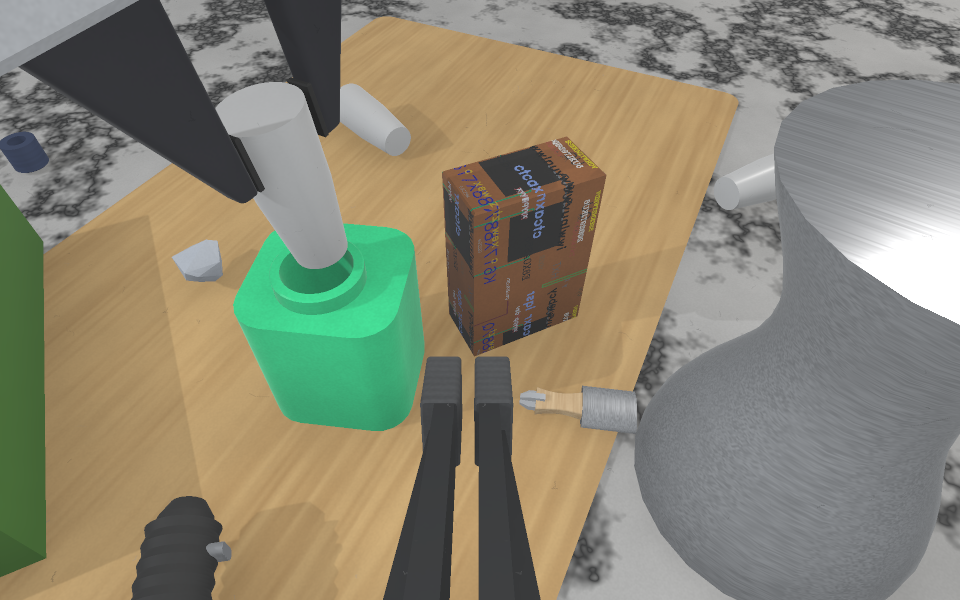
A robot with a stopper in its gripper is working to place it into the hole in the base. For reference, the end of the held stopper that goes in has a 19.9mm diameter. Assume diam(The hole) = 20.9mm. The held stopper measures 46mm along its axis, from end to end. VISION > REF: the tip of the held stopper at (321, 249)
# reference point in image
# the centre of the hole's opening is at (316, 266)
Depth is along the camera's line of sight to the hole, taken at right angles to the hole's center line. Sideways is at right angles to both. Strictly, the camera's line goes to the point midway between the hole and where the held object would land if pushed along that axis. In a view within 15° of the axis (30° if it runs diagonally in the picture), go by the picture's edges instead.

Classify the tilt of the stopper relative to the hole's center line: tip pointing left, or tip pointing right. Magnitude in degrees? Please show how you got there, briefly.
Tip at (321, 249)
30 mm back along its center line: (283, 164)
If it were straight, that would be at (297, 160)
The difference has a component of 14.6 px left
At about 4.21 px/mm, that's 14.6 / 4.21 = 3.5 mm
Its upper end leans asin(3.5 / 30) = 7° that way, so its tip points right
Answer: Right, 7 degrees
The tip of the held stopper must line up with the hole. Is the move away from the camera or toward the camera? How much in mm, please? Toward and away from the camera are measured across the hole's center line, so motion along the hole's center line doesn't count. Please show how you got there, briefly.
Tip at (321, 249), hole at (316, 266)
Gap along the axis ≈ 3.3 mm
Pushed straight in, it lands at (323, 257)
Its miss has a component of 7.3 px away from the camera
Scale that way ≈ 2.4 px/mm
Offset = 7.3 / 2.4 = 3.0 mm
Answer: Toward, 3.0 mm
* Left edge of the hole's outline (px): (279, 275)
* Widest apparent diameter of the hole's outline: 76 px
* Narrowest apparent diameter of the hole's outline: 51 px
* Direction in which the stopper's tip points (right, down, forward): [0.10, 0.62, 0.78]
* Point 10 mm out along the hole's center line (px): (309, 240)
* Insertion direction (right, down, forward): [-0.01, 0.66, 0.75]
